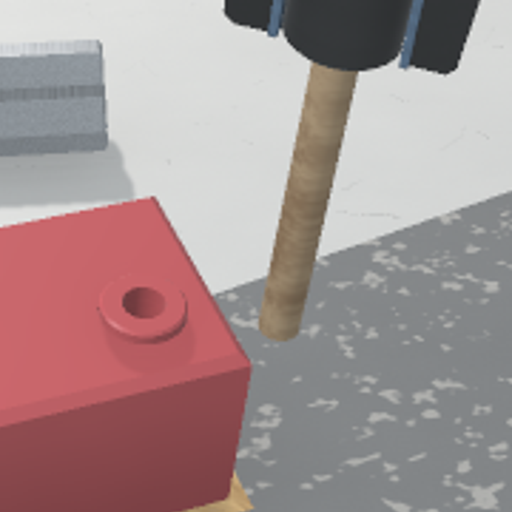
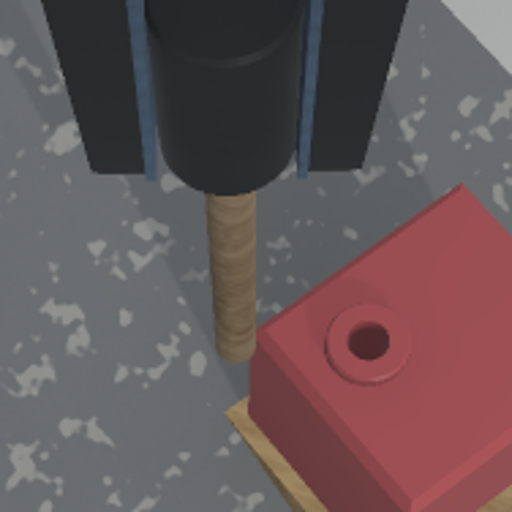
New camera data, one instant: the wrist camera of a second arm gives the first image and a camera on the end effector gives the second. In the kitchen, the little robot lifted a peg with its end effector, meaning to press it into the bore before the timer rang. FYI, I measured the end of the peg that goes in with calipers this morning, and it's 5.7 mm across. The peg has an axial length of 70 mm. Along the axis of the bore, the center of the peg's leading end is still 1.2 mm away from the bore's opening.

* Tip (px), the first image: (278, 326)
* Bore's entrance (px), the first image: (144, 302)
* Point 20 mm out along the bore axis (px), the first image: (156, 194)
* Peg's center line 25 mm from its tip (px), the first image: (308, 188)
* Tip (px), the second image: (235, 344)
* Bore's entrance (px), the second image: (368, 340)
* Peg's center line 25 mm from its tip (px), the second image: (232, 253)
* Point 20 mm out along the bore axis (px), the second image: (384, 267)
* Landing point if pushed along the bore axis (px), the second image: (235, 348)
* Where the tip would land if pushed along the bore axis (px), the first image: (277, 332)
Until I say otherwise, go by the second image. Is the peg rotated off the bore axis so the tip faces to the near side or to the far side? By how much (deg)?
1 degree to the far side
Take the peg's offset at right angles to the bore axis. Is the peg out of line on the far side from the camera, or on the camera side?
On the camera side, 3.2 mm.
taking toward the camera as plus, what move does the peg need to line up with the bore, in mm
-3.2 mm
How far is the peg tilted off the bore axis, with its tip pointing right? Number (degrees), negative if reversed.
1
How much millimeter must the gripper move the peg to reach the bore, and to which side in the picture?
18.6 mm to the right
